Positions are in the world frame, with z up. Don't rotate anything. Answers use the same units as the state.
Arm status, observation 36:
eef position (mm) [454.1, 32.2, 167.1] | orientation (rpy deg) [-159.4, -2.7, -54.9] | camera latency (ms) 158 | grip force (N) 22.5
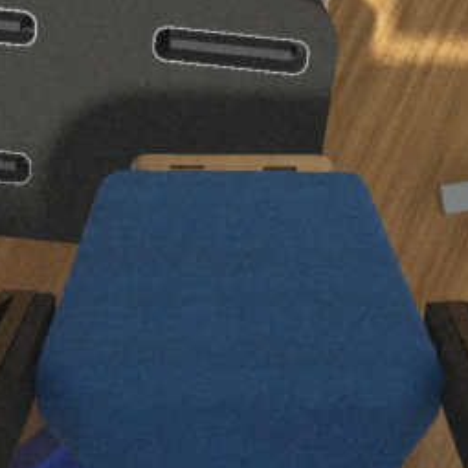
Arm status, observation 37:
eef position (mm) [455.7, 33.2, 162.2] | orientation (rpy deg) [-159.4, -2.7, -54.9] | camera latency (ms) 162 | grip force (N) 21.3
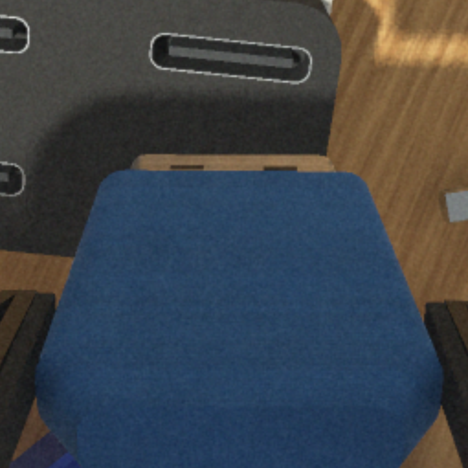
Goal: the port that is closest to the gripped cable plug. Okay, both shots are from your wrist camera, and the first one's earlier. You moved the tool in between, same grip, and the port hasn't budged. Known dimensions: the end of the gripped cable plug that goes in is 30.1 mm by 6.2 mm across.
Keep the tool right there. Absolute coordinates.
[455.7, 33.2, 162.2]
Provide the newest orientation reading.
[-159.4, -2.7, -54.9]
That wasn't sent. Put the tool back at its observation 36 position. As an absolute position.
[454.1, 32.2, 167.1]
